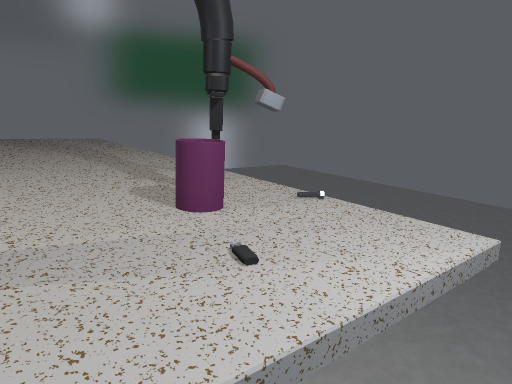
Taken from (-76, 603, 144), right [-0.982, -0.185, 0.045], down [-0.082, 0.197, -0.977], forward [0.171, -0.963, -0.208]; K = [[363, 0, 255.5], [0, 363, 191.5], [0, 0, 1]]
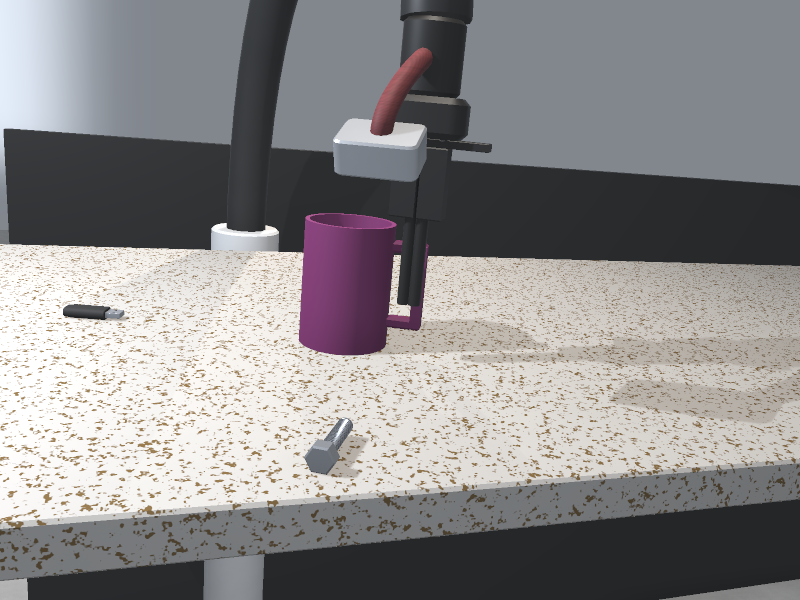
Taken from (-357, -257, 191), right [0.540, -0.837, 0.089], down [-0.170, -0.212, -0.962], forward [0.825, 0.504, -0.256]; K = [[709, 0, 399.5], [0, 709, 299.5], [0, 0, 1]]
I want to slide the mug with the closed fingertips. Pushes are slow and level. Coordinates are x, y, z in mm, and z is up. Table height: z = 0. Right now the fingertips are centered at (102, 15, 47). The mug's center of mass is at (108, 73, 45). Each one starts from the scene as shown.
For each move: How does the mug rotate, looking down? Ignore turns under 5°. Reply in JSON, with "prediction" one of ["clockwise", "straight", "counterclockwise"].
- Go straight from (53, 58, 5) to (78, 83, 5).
{"prediction": "clockwise"}
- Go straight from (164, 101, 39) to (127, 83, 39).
{"prediction": "straight"}
